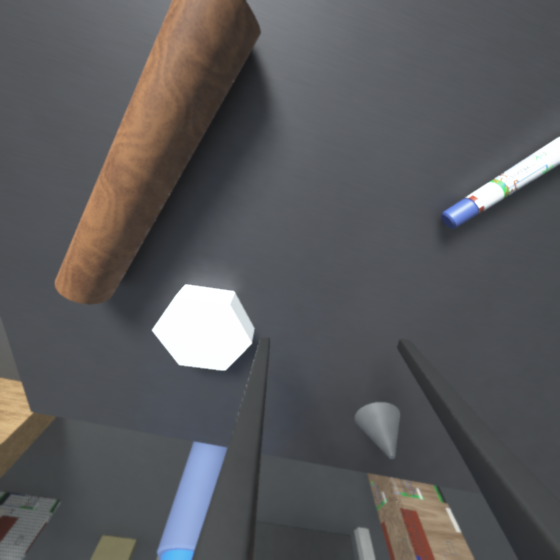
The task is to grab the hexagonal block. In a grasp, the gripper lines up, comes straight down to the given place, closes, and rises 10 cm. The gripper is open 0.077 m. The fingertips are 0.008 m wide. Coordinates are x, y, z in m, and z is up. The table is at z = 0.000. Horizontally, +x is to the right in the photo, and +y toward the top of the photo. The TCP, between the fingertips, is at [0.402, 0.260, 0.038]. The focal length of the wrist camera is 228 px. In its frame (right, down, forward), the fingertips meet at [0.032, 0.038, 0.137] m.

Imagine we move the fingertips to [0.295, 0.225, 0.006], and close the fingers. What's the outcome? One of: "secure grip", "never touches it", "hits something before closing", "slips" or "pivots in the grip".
hits something before closing

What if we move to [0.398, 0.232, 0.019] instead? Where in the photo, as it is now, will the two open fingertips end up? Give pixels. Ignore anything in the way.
[266, 353] and [371, 354]
